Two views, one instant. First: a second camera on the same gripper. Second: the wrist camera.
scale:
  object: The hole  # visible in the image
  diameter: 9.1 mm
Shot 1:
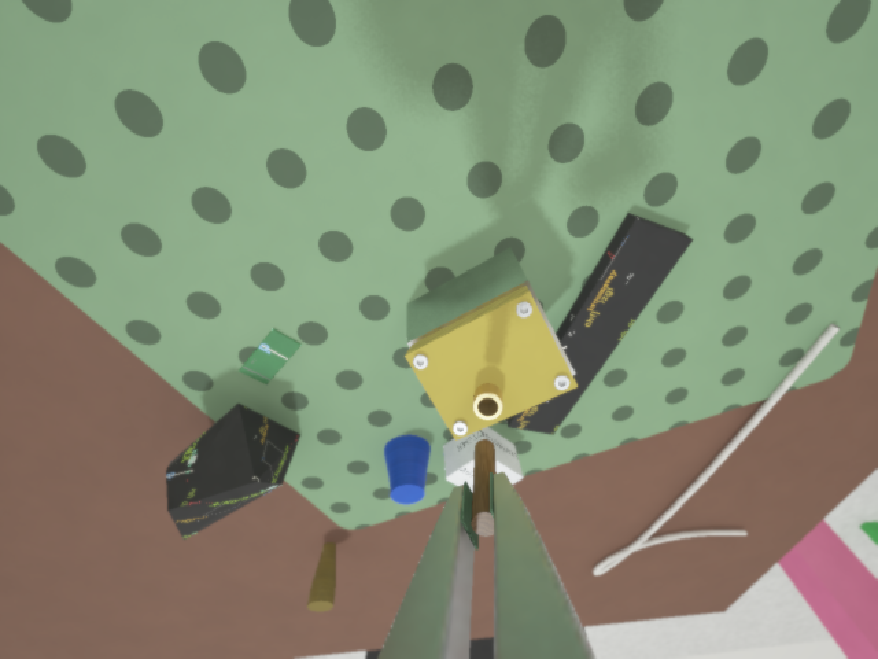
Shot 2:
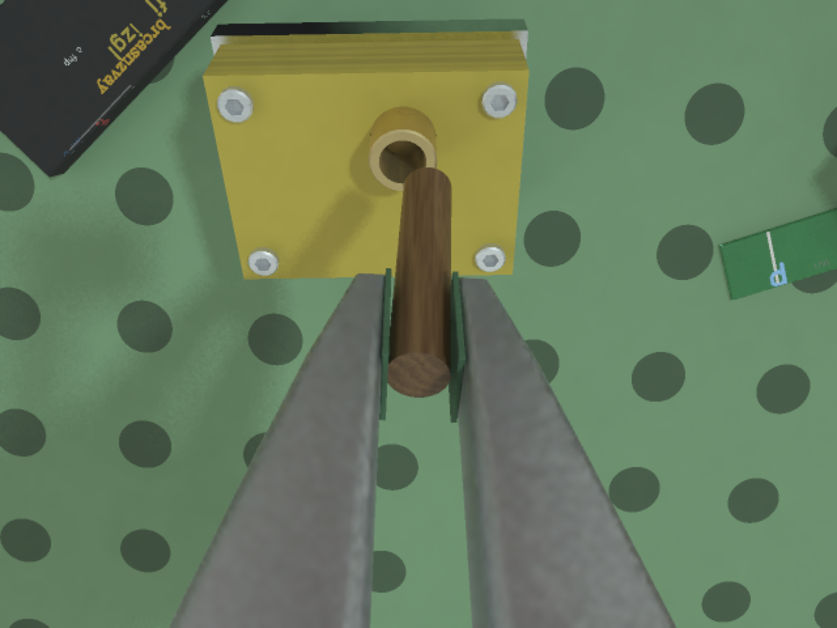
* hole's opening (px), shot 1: (487, 407)
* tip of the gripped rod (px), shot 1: (484, 448)
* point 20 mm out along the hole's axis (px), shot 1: (487, 430)
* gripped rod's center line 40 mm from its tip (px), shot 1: (485, 518)
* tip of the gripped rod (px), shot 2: (427, 188)
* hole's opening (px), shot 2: (402, 162)
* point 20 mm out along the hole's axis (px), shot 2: (401, 218)
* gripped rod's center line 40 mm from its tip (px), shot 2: (418, 362)
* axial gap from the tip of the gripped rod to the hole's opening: 20.7 mm
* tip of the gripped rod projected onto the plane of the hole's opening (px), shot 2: (425, 132)
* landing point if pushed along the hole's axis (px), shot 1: (485, 422)
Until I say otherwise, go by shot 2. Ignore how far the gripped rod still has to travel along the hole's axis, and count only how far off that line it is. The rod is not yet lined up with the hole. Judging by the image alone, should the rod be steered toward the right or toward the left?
Toward the left
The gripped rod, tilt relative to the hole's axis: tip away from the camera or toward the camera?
toward
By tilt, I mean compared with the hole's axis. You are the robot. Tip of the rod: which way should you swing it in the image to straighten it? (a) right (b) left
b
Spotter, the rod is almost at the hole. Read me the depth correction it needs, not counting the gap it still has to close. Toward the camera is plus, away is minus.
-6.1 mm
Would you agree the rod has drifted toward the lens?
Yes
